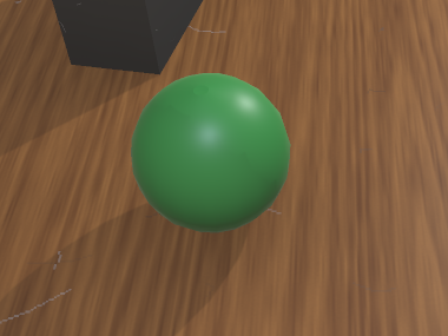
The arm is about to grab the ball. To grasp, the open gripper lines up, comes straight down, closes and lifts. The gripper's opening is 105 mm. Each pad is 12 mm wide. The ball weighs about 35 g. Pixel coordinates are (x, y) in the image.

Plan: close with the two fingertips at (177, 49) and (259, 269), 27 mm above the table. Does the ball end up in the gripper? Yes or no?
Yes
